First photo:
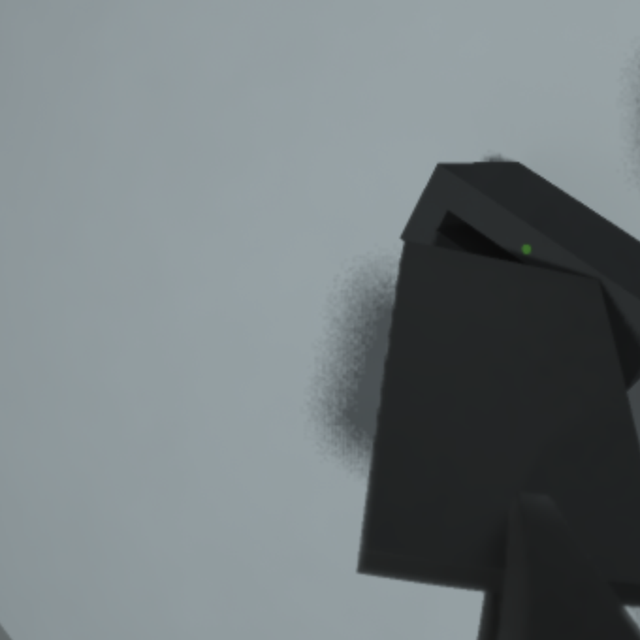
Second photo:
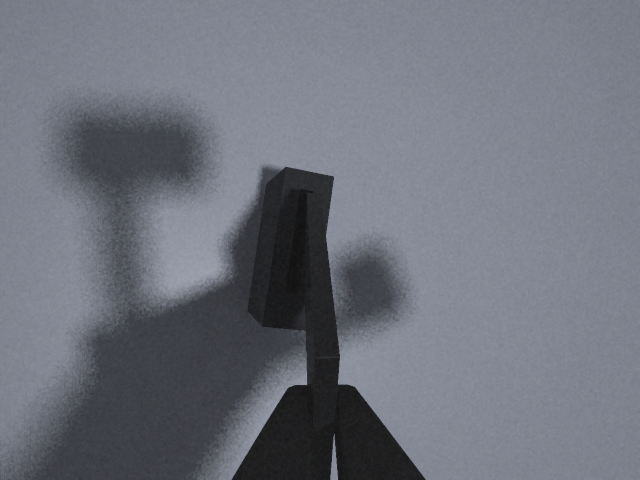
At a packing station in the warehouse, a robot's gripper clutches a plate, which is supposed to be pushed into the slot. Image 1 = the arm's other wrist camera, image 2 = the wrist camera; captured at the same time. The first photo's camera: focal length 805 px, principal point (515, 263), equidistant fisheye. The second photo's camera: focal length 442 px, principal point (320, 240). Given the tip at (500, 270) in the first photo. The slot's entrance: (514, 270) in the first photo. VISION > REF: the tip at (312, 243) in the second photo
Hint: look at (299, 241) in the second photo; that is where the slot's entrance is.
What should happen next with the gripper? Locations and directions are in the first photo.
Tilt the plate's rear end 29.7° up in the image and 17.3° farther from the camera, pivoting on its tip. Roll it 11.6° clockwise, as seen from its rear end. Shift the plate 1.0 mm down in the image and 1.9 mm farther from the camera. Then push it straight in.

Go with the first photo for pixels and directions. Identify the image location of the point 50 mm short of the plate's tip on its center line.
(510, 446)

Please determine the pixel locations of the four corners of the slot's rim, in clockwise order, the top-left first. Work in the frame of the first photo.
(447, 209), (598, 314), (585, 335), (436, 230)

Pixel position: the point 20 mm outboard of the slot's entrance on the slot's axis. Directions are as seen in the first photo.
(471, 284)

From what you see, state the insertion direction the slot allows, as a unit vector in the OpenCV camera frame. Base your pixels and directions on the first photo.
[0.40, -0.12, 0.91]

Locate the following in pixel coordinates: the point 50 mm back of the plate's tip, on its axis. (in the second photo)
(318, 341)

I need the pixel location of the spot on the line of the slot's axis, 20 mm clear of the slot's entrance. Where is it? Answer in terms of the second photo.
(313, 240)

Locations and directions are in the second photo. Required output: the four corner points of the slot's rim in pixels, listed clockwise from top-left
(300, 188), (313, 191), (299, 294), (285, 293)

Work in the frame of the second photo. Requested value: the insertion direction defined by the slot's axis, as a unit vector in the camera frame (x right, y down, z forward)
[-0.28, 0.02, 0.96]

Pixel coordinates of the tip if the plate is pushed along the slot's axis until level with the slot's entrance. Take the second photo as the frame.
(304, 243)

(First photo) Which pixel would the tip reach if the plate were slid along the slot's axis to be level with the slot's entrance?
(521, 263)

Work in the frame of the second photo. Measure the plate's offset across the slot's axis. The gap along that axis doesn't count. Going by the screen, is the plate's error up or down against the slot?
The error is down on the screen.

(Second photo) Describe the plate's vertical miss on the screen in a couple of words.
Too far down
